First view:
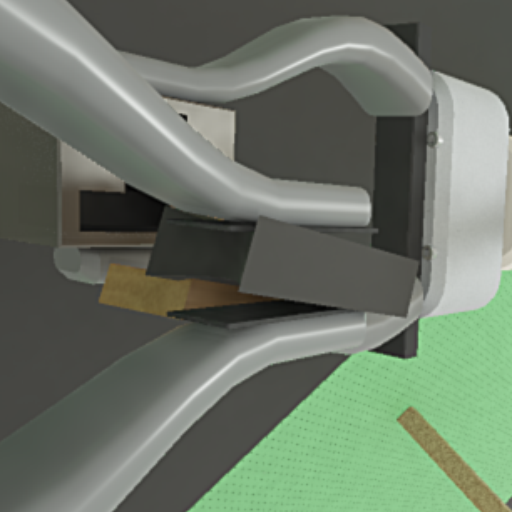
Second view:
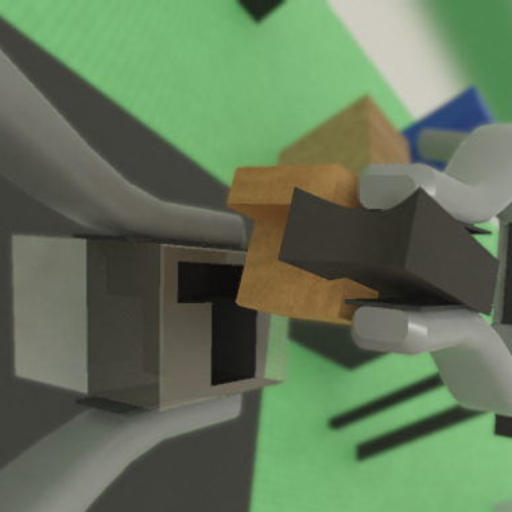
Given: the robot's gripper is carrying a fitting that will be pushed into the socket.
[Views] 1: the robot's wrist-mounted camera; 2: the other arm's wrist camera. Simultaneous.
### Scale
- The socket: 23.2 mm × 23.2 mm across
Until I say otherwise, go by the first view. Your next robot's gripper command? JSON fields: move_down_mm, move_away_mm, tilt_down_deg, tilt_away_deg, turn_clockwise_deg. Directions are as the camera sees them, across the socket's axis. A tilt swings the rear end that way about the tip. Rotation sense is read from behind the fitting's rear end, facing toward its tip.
{"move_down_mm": -14.3, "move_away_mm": -1.2, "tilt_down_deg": 0, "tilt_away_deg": 0, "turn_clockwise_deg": -14}
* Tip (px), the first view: (185, 251)
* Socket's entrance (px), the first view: (157, 171)
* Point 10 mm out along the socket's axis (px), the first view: (191, 174)
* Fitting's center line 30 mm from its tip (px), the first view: (300, 267)
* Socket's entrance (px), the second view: (235, 324)
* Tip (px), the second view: (269, 252)
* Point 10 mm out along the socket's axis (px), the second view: (274, 329)
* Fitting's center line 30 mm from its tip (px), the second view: (407, 260)
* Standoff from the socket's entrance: 8.3 mm
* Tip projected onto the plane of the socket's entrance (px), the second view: (236, 250)
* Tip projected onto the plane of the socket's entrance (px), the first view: (157, 247)
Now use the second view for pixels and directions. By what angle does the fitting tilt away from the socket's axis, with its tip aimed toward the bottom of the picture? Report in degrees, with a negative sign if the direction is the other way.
0.0
